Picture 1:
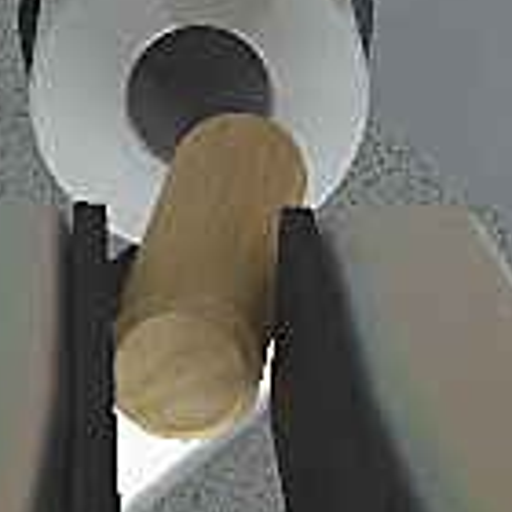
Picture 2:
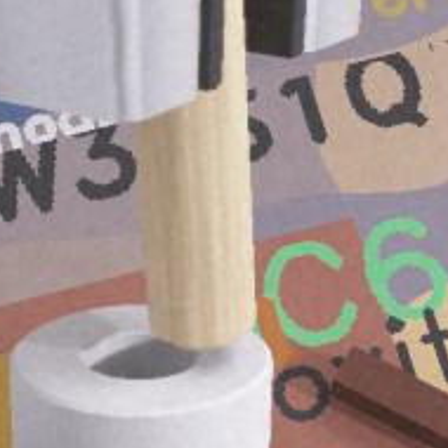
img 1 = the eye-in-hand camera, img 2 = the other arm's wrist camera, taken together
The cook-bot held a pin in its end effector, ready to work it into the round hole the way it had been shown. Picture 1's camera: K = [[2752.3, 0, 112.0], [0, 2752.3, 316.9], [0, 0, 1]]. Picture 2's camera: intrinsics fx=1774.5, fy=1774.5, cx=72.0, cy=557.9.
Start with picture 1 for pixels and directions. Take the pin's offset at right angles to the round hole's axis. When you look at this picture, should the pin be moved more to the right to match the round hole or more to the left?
left

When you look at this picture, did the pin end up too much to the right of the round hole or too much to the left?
right

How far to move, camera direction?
4.6 mm toward the camera.

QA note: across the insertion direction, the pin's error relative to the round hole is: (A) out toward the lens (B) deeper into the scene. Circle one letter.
B

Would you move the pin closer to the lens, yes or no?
Yes

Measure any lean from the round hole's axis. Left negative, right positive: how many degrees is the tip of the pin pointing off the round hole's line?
7°

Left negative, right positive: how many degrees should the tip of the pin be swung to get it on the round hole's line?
-7°
